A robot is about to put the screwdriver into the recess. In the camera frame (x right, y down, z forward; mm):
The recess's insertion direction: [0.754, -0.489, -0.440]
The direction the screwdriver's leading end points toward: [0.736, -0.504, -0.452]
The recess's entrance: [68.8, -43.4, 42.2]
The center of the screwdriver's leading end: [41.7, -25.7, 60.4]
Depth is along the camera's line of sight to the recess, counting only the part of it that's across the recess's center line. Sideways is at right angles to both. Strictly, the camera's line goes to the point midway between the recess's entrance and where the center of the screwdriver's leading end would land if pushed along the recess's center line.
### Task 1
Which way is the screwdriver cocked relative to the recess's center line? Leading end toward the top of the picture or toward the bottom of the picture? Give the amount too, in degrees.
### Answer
1 degree up
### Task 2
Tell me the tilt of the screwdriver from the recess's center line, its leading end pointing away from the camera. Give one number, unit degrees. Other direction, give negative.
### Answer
-1
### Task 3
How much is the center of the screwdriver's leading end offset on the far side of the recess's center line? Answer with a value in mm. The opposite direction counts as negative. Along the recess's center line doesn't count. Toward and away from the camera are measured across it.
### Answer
2.1
